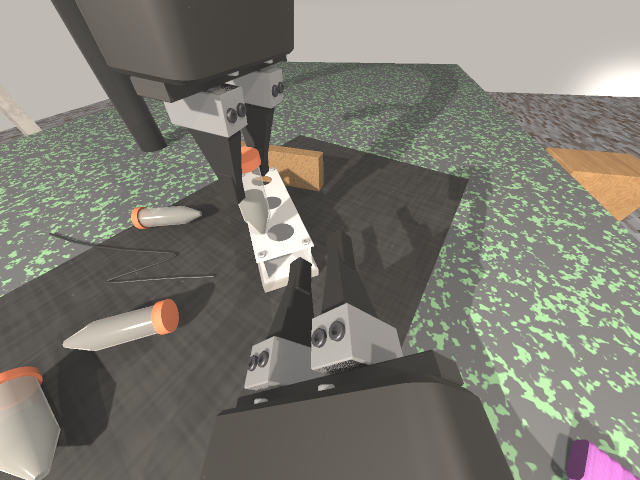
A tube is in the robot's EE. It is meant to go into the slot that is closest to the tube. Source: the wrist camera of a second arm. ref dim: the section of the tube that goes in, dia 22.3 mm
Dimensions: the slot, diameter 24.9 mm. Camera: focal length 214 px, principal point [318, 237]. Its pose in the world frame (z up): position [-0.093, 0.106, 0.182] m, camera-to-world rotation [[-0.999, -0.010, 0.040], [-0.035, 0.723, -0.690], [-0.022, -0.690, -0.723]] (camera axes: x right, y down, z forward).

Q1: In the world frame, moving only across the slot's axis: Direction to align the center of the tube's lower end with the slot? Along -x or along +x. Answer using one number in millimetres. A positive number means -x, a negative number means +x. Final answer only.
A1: 16

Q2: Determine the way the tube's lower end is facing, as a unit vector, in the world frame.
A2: [-0.01, 0.00, -1.00]

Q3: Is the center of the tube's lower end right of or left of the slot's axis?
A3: left

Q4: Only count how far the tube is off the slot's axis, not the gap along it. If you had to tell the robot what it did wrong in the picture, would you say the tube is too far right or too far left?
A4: I'd say it's too far left.

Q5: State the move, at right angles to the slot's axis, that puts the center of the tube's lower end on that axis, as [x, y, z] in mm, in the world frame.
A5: [-15.9, -3.0, 0.0]
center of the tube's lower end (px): [262, 232]
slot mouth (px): [280, 231]
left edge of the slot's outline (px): [267, 234]
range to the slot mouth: 20.0 cm
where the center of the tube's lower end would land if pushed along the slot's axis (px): [262, 233]
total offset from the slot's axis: 16 mm
